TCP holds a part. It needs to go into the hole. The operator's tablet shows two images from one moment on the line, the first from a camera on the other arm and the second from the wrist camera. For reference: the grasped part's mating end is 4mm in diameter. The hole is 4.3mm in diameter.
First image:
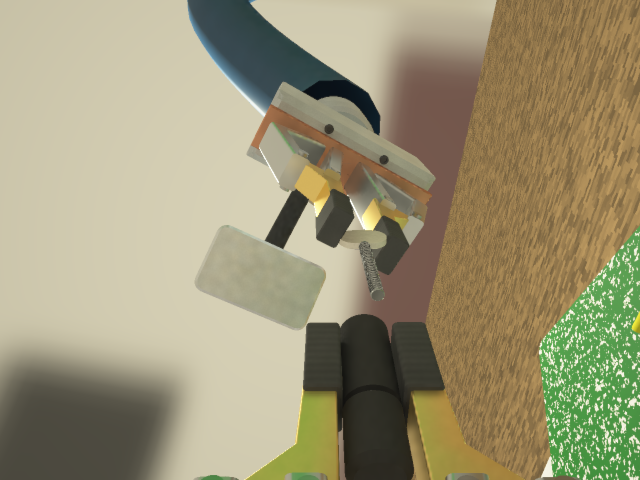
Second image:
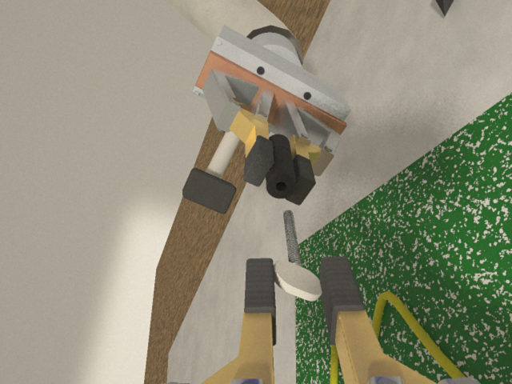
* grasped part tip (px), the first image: (377, 295)
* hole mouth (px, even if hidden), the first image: (363, 333)
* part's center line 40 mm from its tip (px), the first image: (362, 238)
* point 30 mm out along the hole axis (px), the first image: (356, 271)
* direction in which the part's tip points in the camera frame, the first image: [0.02, 0.39, -0.92]
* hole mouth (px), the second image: (281, 186)
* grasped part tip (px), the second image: (288, 213)
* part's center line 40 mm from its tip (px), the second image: (297, 282)
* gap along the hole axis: 0.011 m
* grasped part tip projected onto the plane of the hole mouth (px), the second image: (286, 198)
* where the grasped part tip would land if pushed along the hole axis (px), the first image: (382, 320)
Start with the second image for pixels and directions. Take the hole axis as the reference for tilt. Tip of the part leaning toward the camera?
No
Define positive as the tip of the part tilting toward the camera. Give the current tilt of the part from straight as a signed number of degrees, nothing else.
-5
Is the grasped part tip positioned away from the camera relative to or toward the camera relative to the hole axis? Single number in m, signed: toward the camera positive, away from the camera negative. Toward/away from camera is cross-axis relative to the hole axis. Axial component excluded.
-0.006
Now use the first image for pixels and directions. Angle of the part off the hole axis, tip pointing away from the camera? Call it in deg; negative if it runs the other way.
-4
